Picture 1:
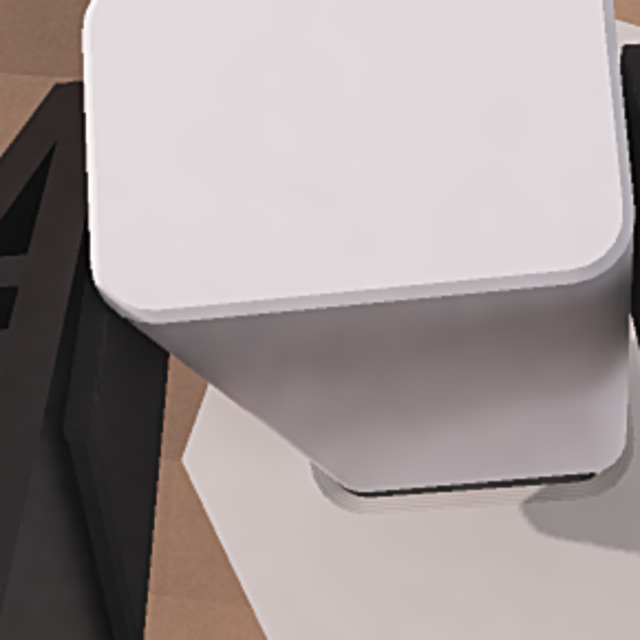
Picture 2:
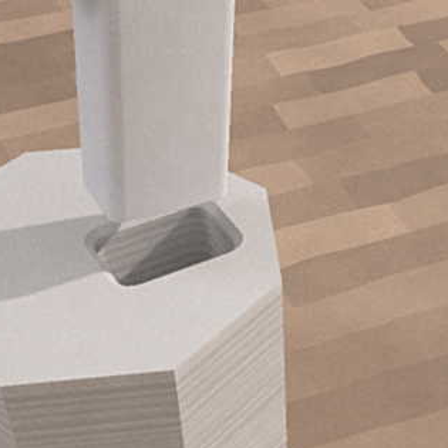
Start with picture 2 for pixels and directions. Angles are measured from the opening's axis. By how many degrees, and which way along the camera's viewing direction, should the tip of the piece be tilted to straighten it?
1.9° away from the camera

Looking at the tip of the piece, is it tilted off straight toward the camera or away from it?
Toward

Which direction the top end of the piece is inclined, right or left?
It is inclined to the right.

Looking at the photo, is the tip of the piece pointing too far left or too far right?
It's pointing too far left.

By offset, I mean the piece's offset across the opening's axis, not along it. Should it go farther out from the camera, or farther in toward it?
Farther in toward the camera, 2 mm.

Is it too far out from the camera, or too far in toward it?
Too far out from the camera, 2 mm.

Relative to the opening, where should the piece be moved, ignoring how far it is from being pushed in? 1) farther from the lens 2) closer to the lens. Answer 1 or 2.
2
